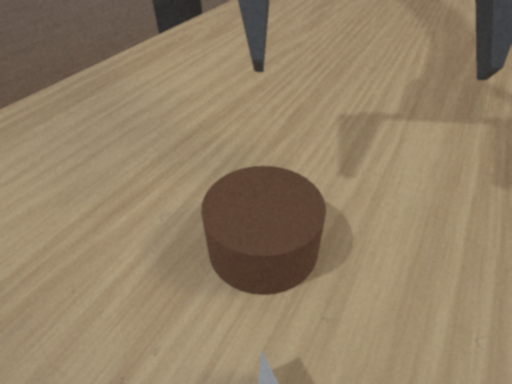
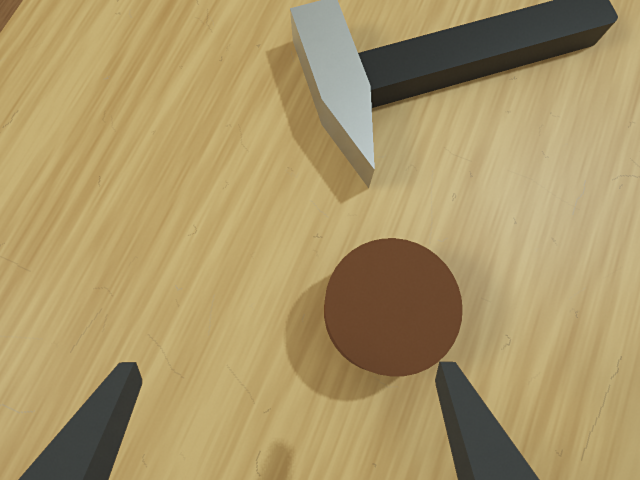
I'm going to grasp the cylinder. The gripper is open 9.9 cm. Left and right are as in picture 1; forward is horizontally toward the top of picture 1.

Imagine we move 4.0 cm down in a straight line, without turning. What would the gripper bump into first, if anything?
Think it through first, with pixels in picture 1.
Path of the gripper's tip: [370, 71] to [354, 142]
Height above the table: 9.9 cm to 5.9 cm
Nothing is in the way.
Answer: Nothing
